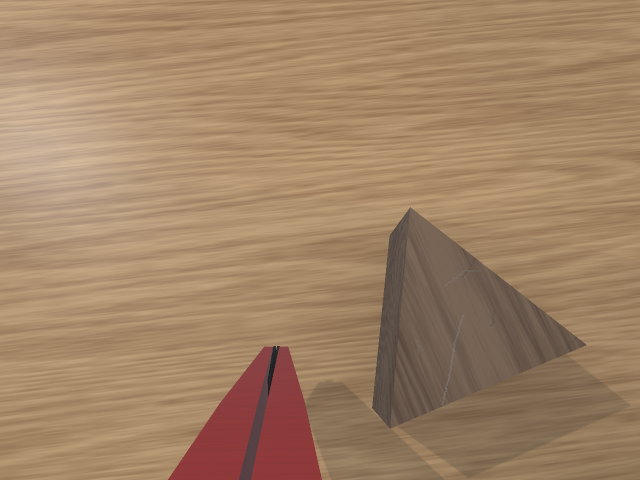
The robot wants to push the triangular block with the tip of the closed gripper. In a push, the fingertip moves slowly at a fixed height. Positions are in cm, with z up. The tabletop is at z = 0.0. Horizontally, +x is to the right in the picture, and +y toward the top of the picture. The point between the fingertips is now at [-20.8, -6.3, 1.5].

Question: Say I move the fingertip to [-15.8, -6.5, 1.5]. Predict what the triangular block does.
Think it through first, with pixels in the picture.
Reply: The push goes from [277, 364] to [455, 369].
In the picture, it goes mostly right.
The center of mass is at [443, 324].
The push's line passes below the center of mass.
Pushing right, below the center of mass, turns it counterclockwise.
Answer: It slides, and turns counterclockwise by about 45° (seen from above).

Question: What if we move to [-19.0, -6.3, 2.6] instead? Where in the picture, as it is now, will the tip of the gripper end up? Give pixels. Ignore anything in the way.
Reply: [345, 365]

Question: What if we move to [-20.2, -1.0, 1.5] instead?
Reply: [301, 186]
